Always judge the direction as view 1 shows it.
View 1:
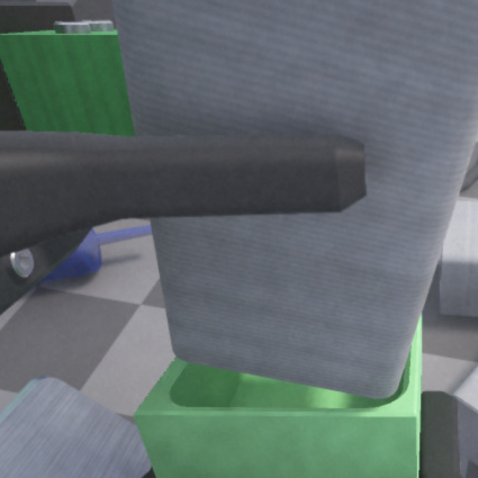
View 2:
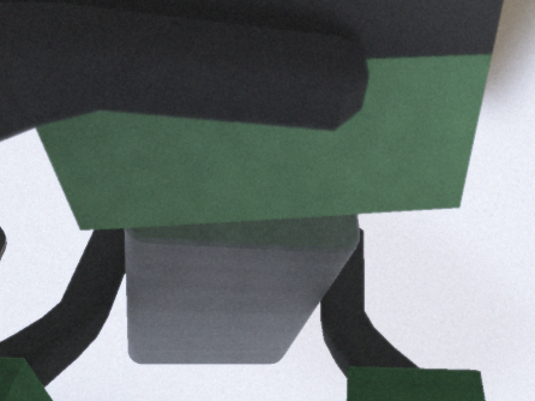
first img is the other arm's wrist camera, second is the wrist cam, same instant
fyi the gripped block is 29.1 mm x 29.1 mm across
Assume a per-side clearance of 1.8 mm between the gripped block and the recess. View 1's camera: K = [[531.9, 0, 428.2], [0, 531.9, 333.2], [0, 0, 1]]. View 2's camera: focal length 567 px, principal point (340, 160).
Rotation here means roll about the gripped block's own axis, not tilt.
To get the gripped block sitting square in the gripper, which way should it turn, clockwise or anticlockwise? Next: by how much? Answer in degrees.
6° anticlockwise
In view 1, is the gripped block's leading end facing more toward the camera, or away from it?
Away
